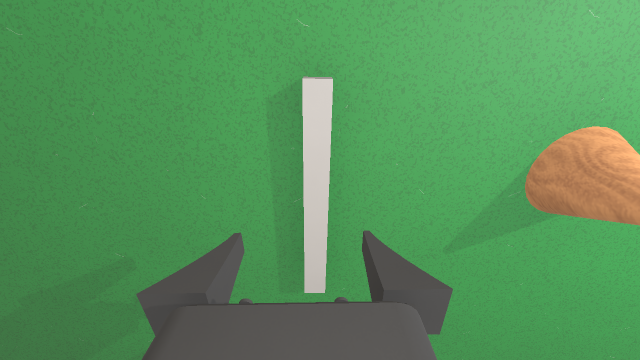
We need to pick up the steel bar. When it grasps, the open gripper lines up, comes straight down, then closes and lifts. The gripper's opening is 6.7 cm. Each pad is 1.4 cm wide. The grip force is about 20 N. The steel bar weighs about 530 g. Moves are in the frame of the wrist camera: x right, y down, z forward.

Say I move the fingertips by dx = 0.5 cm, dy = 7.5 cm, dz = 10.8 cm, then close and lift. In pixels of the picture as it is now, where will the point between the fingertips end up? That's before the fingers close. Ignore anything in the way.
[315, 290]

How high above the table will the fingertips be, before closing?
1.2 cm

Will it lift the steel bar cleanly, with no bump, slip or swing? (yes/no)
no

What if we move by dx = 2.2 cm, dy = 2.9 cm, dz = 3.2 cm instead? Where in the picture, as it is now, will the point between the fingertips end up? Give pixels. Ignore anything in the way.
[337, 271]

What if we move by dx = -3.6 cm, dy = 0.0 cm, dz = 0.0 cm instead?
[237, 241]

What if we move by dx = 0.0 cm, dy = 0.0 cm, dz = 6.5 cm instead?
[308, 221]

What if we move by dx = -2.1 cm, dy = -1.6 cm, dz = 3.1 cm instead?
[275, 207]

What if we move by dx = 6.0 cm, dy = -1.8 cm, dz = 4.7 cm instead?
[387, 202]

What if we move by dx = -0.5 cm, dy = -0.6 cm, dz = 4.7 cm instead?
[299, 218]

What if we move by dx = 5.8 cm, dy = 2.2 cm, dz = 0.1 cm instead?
[405, 280]

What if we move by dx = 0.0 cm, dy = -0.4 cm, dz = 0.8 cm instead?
[304, 231]
